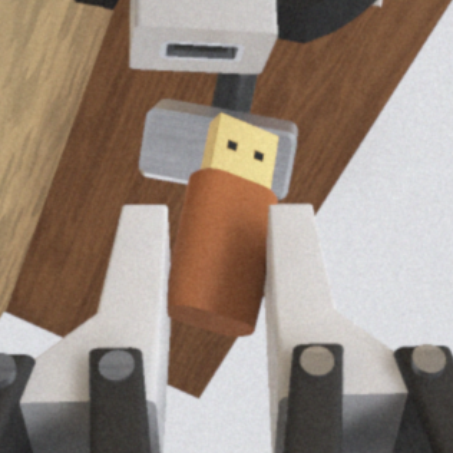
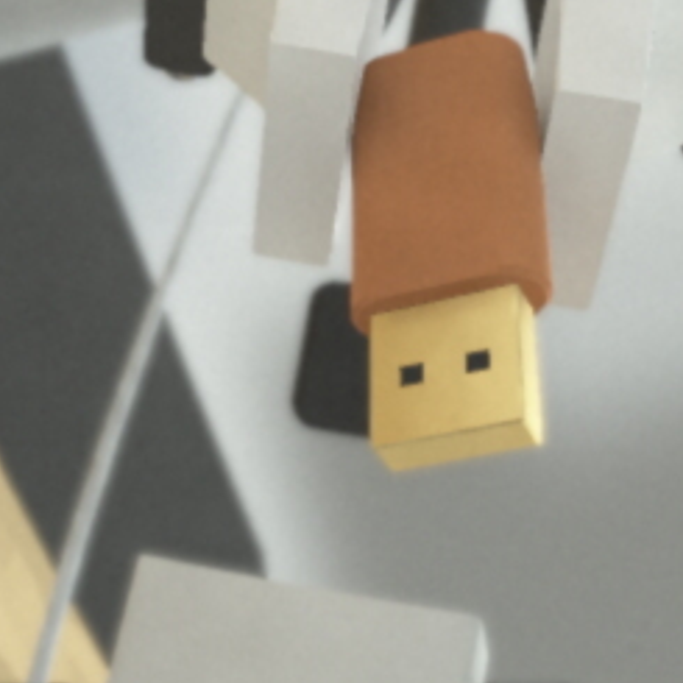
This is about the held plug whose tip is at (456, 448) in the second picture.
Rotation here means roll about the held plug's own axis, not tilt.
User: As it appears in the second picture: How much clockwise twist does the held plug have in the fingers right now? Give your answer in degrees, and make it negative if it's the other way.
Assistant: -26
